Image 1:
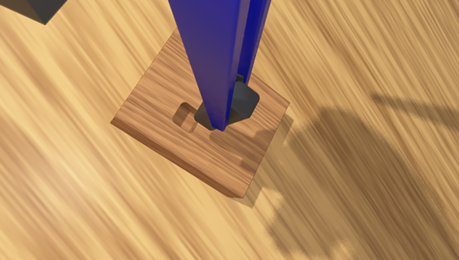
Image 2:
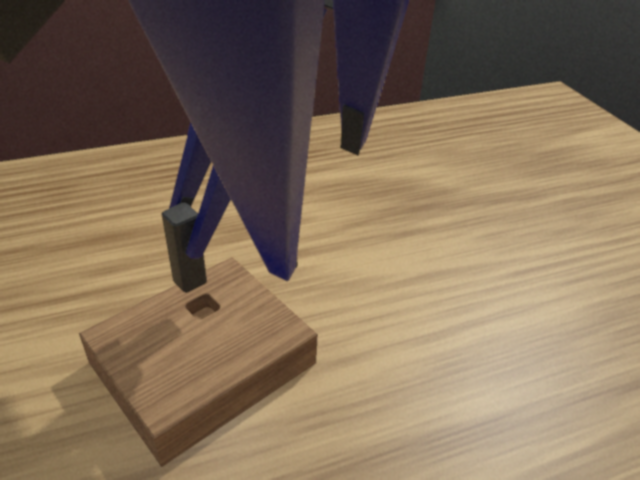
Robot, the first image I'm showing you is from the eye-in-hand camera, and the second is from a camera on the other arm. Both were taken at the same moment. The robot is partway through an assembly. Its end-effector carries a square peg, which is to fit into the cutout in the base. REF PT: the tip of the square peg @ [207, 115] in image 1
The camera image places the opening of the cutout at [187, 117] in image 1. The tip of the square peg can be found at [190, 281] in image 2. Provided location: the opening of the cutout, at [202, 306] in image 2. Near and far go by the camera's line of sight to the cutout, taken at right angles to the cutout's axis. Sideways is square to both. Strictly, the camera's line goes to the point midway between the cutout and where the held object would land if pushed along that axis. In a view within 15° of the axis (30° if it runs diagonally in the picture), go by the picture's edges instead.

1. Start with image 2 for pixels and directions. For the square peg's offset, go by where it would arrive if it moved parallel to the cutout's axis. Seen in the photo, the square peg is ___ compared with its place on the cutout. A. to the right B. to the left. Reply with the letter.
B
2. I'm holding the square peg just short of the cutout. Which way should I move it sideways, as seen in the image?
Right.
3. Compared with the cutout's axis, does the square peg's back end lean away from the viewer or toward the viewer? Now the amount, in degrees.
0°
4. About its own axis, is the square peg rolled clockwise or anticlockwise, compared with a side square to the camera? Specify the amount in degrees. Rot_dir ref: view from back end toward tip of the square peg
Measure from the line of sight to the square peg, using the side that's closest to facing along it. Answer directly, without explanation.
anticlockwise, 26°
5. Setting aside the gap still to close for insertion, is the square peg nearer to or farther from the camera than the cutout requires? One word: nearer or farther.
nearer
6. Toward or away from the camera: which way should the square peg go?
Away from the camera
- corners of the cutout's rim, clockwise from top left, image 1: [183, 100], [203, 114], [191, 134], [171, 120]
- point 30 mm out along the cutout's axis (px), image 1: [206, 107]
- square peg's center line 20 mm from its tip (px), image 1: [222, 109]
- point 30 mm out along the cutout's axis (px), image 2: [197, 264]
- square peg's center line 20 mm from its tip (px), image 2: [185, 251]
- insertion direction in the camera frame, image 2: [-0.04, 0.77, 0.64]
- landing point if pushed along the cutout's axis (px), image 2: [194, 310]
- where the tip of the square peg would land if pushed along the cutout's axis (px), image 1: [194, 121]
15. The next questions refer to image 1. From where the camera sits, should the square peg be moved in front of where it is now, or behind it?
in front
